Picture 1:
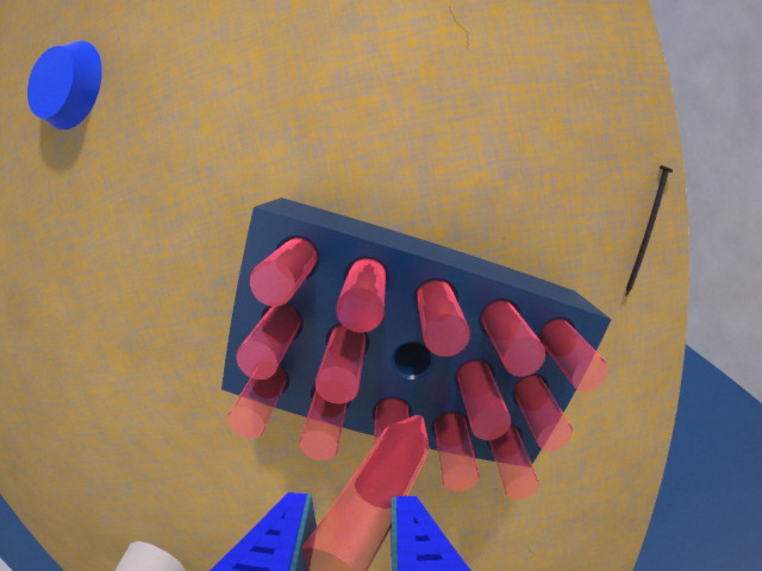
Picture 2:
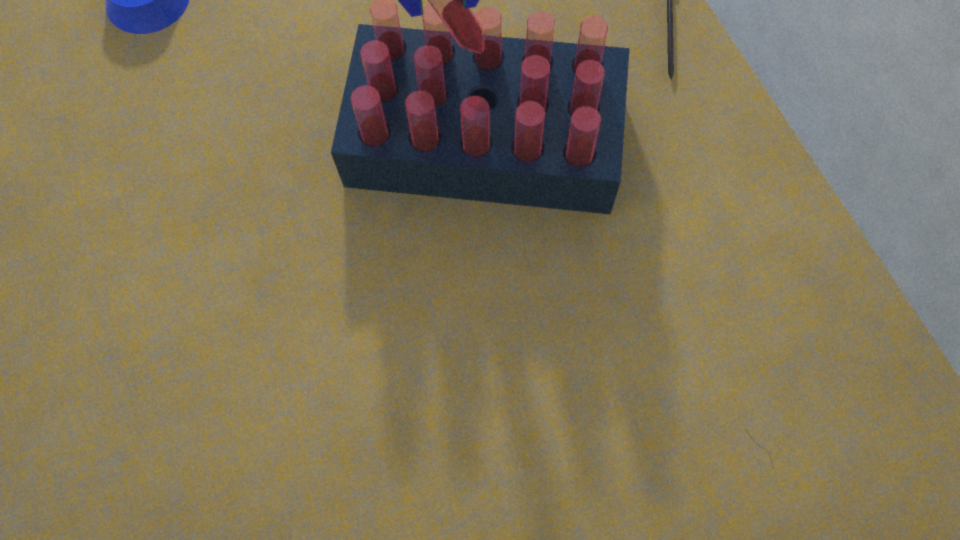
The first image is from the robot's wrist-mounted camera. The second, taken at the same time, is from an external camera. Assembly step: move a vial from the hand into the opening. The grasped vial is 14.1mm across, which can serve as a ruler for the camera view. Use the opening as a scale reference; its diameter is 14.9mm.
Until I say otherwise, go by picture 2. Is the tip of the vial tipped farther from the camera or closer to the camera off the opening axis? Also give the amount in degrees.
Farther, 3 degrees
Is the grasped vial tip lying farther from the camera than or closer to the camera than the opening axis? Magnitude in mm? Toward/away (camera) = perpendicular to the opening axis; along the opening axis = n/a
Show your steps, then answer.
Picture 2: tip at (480, 50), opening at (482, 98)
Picture 1: tip at (418, 419), opening at (412, 360)
Let g be the gap along the axis, d the offset away from picture 2's camera, and s the offset to the right in picture 2
s ≈ -0.2 mm
In picture 2 it looks 23.1 mm out along the axis: 0.55 g + 0.83 d = 23.1
In picture 1 it looks 18.5 mm out along the axis: 0.47 g - 0.85 d + 0.24 s = 18.5
Solving: g = 40.8 mm, d = 0.8 mm
So: Farther, 0.8 mm
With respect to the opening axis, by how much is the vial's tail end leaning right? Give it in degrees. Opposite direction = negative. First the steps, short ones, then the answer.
Tip at (480, 50)
30 mm back along its center line: (457, 15)
If it were straight, that would be at (479, 9)
The difference has a component of 22.8 px left
At about 2.19 px/mm, that's 22.8 / 2.19 = 10.4 mm
Its tail end leans asin(10.4 / 30) = 20° that way, so its tip points right
So: -20
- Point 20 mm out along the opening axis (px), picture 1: (415, 387)
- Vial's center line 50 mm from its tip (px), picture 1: (348, 539)
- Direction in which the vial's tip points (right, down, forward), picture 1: [0.37, -0.26, 0.89]
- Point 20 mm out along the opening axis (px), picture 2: (481, 76)
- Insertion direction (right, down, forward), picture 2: [0.02, 0.37, 0.93]
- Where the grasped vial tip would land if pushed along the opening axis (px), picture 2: (482, 97)
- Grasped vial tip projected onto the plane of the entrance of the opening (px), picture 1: (412, 359)
